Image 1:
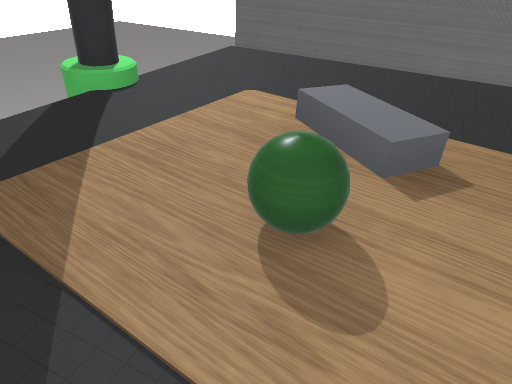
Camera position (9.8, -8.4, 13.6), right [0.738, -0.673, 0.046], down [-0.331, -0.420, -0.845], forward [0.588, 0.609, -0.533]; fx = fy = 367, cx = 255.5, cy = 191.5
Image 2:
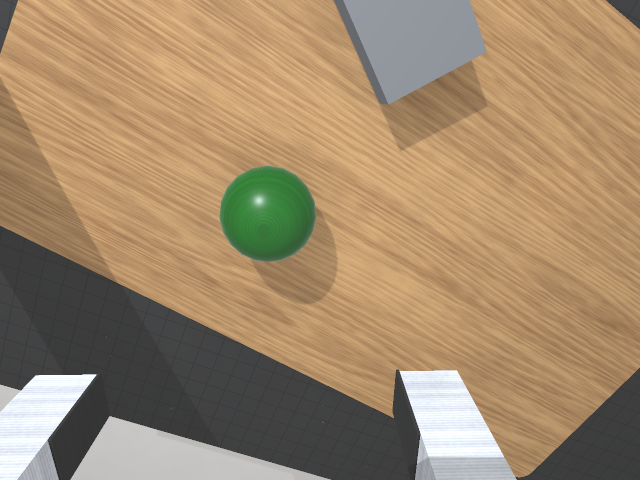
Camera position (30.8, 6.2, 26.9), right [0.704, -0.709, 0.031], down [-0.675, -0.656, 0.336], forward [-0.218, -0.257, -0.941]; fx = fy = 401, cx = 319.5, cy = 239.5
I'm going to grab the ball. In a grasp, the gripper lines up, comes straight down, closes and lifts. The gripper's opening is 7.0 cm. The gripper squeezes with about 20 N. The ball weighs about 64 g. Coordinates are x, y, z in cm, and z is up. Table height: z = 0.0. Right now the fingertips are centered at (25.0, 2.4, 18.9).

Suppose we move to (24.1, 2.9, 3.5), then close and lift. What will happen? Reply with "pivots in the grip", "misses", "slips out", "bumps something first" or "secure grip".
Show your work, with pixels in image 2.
Open fingertips: (209, 221) and (325, 221)
Their height above the table: 3.5 cm
Way in: clear.
The fingers overlap it by 2.3 cm from their tips.
Width at the pads: 5.6 cm
Once gripped, the pads press on it about 10° from head-on.
Weight: about 64 g
Center of mass: (268, 214), 0.2 cm horizontally from the middle of where it's gripped
The pads can hold that.
Answer: secure grip

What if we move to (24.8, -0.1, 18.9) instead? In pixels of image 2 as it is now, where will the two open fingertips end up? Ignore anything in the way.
(182, 452) and (450, 447)

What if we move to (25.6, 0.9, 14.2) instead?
(213, 317) and (408, 316)

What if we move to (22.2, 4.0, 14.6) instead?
(77, 330) and (279, 328)

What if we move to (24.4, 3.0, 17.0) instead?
(106, 351) and (351, 348)

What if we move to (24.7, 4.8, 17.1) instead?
(54, 304) and (315, 302)

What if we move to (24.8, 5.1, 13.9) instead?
(104, 253) and (309, 253)

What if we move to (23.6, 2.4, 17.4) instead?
(101, 387) and (348, 384)
